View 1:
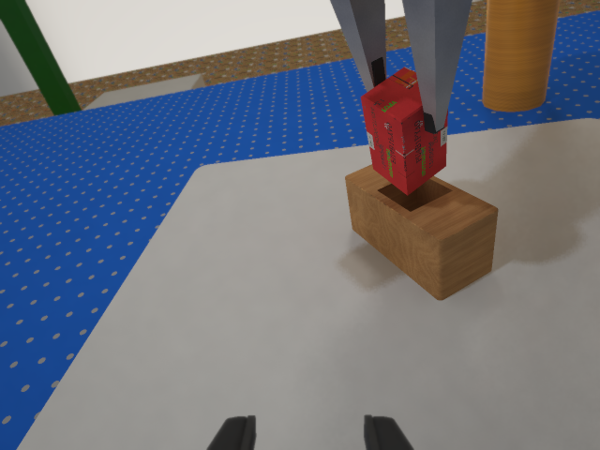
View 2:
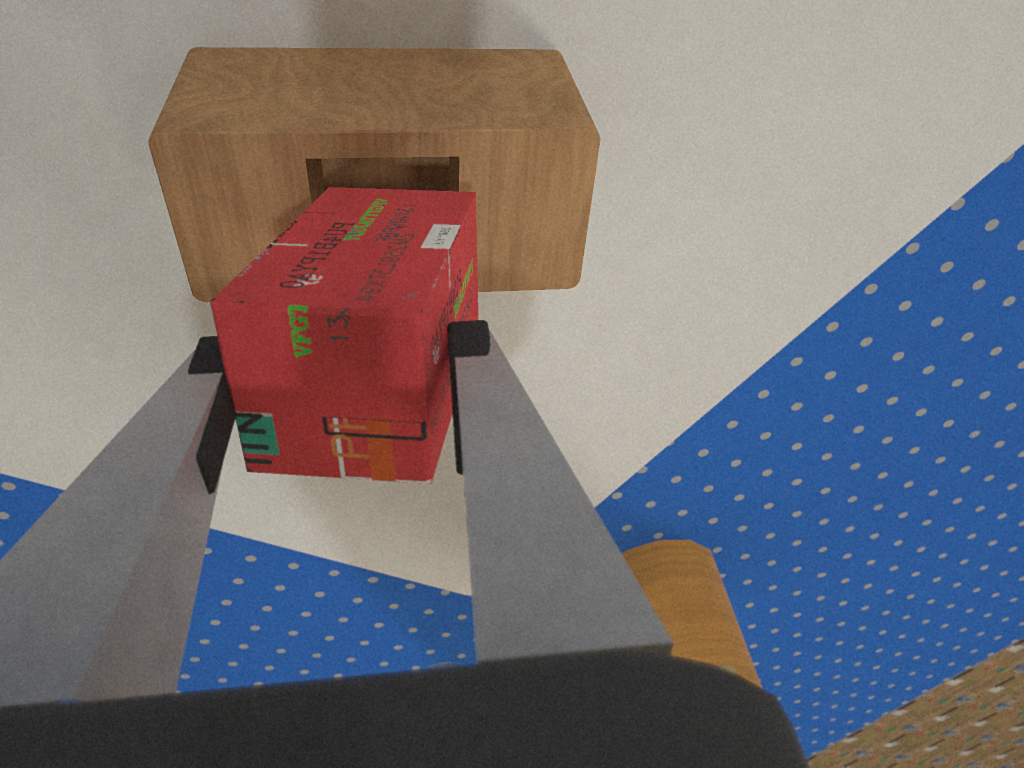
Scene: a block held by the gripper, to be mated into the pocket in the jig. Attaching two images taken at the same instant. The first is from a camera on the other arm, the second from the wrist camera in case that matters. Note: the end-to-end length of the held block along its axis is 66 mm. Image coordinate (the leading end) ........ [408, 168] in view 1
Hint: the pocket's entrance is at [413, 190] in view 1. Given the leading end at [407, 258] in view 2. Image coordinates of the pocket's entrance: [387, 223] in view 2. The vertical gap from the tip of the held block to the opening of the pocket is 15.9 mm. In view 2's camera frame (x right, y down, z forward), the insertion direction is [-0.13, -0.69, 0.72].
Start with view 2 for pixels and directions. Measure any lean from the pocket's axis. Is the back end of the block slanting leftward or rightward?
It slants leftward.
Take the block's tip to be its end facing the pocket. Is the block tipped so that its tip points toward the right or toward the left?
Its tip points toward the right.
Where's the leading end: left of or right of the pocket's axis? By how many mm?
Right, 5 mm
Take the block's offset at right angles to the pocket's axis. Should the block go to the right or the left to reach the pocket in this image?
The left
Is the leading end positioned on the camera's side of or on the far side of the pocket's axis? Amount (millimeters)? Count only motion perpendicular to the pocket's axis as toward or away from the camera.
0 mm
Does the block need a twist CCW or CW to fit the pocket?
It needs a 3° twist CW.
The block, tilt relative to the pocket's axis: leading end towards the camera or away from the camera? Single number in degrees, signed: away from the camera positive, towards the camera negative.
13
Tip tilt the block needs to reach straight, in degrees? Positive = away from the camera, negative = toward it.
-13°
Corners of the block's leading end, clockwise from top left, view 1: [375, 169], [409, 144], [444, 167], [407, 195]
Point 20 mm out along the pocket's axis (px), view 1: [412, 165]
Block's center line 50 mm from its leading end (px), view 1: [404, 113]
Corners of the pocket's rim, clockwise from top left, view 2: [305, 158], [459, 156], [458, 278], [322, 283]
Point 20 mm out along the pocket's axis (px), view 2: [388, 268]
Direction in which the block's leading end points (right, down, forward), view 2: [0.10, -0.50, 0.86]
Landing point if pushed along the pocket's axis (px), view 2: [405, 223]
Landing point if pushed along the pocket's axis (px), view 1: [409, 187]
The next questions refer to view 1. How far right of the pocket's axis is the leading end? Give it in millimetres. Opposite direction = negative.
-3
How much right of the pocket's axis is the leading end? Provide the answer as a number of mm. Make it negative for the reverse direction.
-3
